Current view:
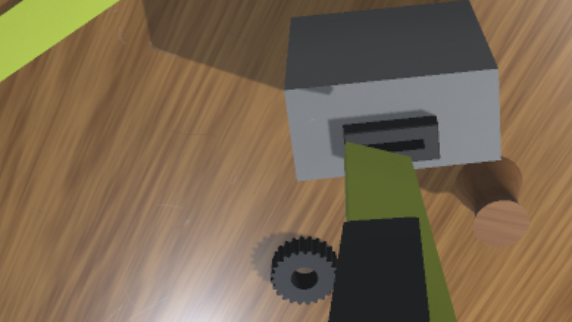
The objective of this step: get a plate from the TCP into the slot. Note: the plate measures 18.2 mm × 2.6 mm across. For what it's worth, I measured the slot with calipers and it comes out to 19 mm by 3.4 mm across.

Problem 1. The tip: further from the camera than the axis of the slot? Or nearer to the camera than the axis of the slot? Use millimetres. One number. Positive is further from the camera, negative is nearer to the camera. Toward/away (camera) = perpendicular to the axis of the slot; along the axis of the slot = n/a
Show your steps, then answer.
Tip at [377, 153], slot at [392, 147]
Gap along the axis ≈ 16.3 mm
Pushed straight in, it lands at [374, 122]
Its miss has a component of 26.4 px nearer to the camera
Scale that way ≈ 2.95 px/mm
Offset = 26.4 / 2.95 = 8.9 mm
Answer: -8.9
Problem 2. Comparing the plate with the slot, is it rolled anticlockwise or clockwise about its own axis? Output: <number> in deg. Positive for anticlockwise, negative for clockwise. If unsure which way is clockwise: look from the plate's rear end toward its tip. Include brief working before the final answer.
Across its tip, its midline runs from [344, 145] to [409, 161]
Matched to the slot, that would run from [344, 157] to [410, 149]
So it's rolled about 20° clockwise
Answer: -20
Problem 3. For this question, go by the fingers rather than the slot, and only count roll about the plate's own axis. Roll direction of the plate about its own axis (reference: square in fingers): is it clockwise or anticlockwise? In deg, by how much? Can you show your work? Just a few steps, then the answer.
Across its tip, its midline runs from [344, 145] to [409, 161]
Square in the fingers, that would run from [344, 157] to [410, 149]
So it's rolled about 20° clockwise
Answer: Clockwise, 20 degrees
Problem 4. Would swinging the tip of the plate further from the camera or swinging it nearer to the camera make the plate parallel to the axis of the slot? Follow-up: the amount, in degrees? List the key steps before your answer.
Tip at [377, 153]
30 mm back along its center line: [383, 193]
If it were straight, that would be at [384, 222]
The difference has a component of 25.8 px nearer to the camera
At about 3.49 px/mm, that's 25.8 / 3.49 = 7.4 mm
Its rear end leans asin(7.4 / 30) = 14° that way, so its tip points further from the camera
Answer: Nearer, 14 degrees
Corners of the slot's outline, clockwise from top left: [359, 145], [424, 138], [424, 148], [360, 155]
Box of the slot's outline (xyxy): [359, 138, 424, 155]
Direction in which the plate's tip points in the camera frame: [-0.06, -0.15, 0.99]
